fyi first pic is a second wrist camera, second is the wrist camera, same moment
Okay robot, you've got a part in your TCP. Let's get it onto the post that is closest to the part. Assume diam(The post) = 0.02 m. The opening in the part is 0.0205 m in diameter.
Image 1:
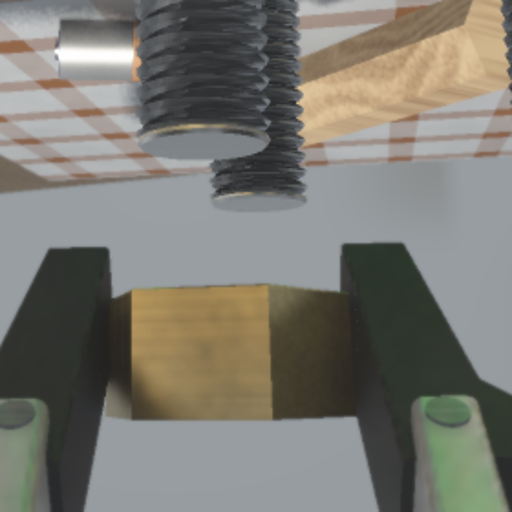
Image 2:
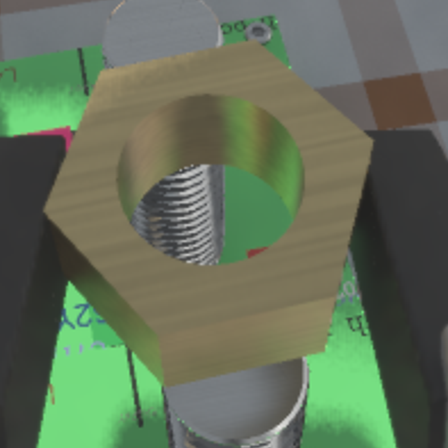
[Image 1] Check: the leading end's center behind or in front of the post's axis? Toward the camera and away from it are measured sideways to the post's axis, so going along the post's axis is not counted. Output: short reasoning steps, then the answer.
Image 1: leading end at (224, 296), post at (203, 147)
Image 2: leading end at (211, 240), post at (234, 367)
Let g be the gap along the axis, d the offset away from image 1's camera, and s the offset to the right in image 1
s ≈ 2.6 mm
In image 1 it looks 22.2 mm out along the axis: 0.98 g + 0.22 d = 22.2
In image 2 it looks 14.5 mm out along the axis: 0.34 g + 0.94 d - 0.03 s = 14.5
Solving: g = 20.9 mm, d = 8.0 mm
Final answer: behind
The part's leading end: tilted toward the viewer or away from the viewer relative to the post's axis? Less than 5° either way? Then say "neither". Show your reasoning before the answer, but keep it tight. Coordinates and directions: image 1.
If it were straight, the part would be seen about 86° from end-on
It's seen about 85° from end-on
Its back end leans 86 - 85 = 1° toward the viewer, so its leading end points away from the viewer
Final answer: neither
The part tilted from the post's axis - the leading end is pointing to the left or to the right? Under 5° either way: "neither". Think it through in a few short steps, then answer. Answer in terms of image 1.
Leading end at (224, 296)
10 mm back along its center line: (226, 366)
If it were straight, that would be at (226, 366)
The difference has a component of 0.2 px to the left
At about 6.88 px/mm, that's 0.2 / 6.88 = 0.0 mm
Its back end leans asin(0.0 / 10) = 0° that way
Final answer: neither
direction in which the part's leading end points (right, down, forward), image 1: [-0.01, -0.96, 0.27]
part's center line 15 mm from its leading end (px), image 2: (210, 183)
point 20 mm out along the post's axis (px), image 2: (235, 307)
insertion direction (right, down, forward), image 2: [0.06, 0.61, 0.79]
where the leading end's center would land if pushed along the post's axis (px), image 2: (213, 309)
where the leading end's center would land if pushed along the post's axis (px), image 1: (221, 158)
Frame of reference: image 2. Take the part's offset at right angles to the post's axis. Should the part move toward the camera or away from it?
toward
